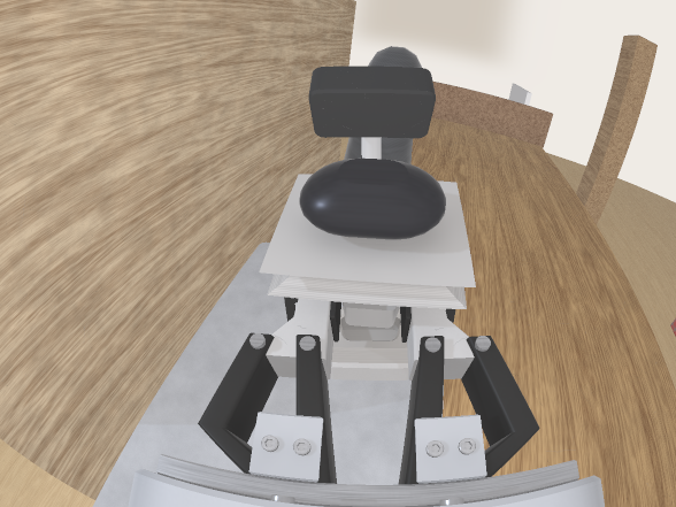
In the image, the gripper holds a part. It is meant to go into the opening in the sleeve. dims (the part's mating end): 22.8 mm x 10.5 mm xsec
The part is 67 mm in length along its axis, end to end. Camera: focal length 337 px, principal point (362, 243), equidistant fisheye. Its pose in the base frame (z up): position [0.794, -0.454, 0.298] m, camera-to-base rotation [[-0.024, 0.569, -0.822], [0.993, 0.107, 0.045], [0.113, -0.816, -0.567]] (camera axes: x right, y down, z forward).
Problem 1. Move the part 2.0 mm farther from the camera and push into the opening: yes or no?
No. Tilt the part's rear end 10 degrees farther from the camera, pivoting on its tip. Twist it 4 degrees counterclockwise, as seen from its rear end. Then make that move, and guide it straight in.
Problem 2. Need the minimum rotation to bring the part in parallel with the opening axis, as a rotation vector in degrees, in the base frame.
[0, -10, -1]
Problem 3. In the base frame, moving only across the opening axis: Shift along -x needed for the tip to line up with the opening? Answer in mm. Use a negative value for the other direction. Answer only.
2.0
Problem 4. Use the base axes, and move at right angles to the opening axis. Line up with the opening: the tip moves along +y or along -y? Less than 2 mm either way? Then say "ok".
ok
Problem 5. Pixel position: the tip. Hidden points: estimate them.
(370, 316)
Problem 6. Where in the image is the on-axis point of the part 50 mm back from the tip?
(372, 220)
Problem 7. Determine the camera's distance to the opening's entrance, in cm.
14.2 cm
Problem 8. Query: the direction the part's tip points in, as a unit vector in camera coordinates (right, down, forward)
[0.00, 0.70, 0.71]
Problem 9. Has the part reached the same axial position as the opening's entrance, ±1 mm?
no
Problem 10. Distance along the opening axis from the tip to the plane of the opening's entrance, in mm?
8.9 mm
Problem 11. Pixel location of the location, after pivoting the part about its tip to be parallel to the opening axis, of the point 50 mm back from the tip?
(371, 203)
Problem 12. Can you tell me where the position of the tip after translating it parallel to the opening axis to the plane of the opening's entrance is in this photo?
(369, 330)
